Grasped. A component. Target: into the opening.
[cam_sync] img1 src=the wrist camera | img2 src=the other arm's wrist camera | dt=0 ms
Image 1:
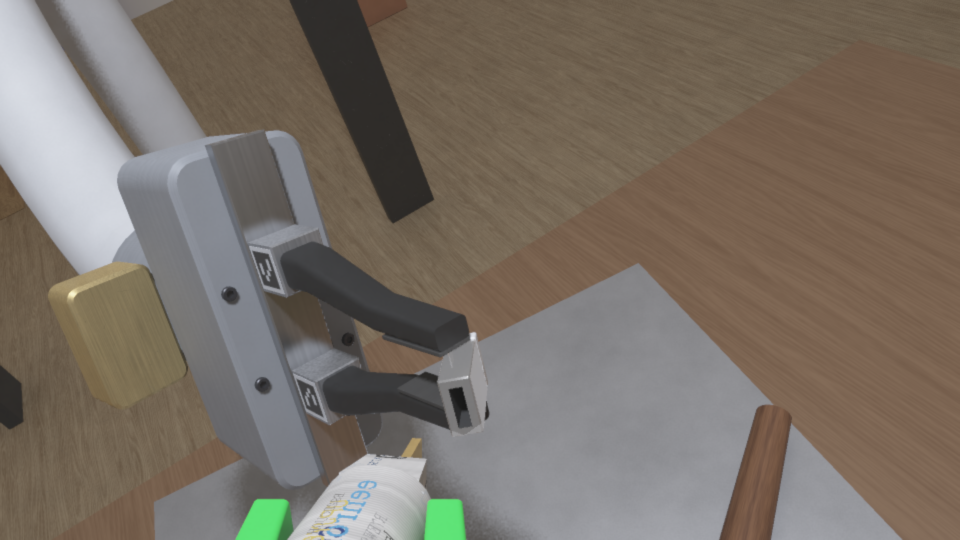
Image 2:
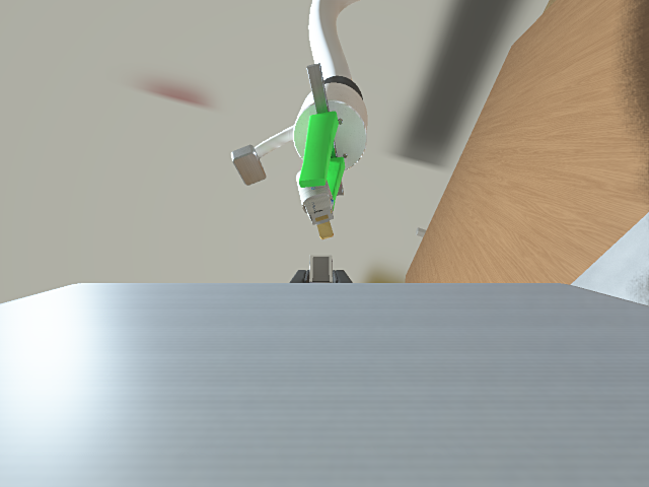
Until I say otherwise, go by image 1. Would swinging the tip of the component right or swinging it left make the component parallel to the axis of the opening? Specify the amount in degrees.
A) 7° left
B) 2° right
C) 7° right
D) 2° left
A
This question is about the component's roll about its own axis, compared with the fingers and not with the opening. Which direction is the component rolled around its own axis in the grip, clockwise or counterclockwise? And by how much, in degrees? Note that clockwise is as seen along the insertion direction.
clockwise, 1°
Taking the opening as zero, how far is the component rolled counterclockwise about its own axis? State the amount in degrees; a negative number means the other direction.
-13
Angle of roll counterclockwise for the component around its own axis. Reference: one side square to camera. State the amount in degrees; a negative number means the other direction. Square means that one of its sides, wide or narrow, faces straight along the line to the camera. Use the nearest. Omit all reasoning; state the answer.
26
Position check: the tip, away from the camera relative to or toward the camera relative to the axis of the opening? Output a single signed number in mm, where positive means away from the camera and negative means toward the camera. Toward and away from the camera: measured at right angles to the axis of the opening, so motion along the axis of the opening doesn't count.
7.8
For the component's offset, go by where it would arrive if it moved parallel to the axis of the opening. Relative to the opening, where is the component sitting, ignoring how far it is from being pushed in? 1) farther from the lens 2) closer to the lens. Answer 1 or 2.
1
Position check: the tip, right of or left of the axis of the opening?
left
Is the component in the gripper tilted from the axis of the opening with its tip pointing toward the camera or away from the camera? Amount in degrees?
away, 10°
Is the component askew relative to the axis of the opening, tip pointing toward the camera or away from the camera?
away
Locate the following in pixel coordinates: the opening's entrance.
[460, 407]
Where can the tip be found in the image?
[418, 455]
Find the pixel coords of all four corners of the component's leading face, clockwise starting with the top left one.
[415, 438], [422, 439], [421, 471], [414, 470]
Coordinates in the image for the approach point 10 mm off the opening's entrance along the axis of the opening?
[456, 432]
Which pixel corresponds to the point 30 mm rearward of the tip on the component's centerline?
[381, 524]
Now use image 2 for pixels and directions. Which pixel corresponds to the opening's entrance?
[320, 257]
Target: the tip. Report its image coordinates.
[327, 237]
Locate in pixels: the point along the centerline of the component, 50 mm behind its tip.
[313, 188]
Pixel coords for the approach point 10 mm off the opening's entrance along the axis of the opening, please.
[320, 246]
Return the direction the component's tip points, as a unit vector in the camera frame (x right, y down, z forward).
[0.20, 0.81, -0.56]
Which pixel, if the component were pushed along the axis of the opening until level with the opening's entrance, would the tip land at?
[327, 249]
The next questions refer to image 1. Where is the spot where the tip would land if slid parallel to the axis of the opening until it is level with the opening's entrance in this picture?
[424, 430]
